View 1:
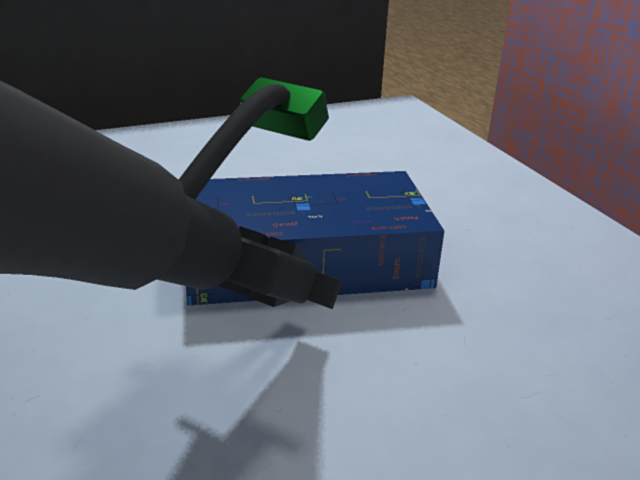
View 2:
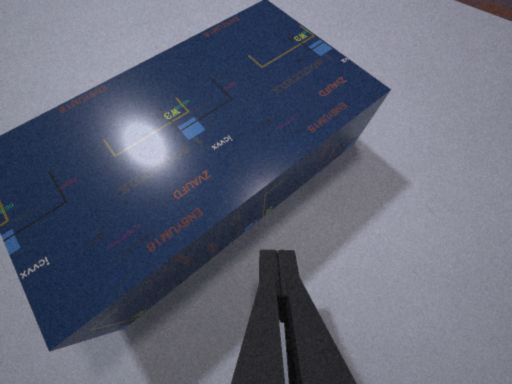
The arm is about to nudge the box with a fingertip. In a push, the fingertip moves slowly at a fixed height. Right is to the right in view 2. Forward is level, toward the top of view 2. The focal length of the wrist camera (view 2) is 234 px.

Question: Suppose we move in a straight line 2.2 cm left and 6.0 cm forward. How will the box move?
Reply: It slides, and turns counterclockwise by about 5° (seen from above).

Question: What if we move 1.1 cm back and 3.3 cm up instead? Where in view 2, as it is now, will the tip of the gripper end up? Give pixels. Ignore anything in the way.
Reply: [283, 282]

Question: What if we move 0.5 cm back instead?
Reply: [276, 272]
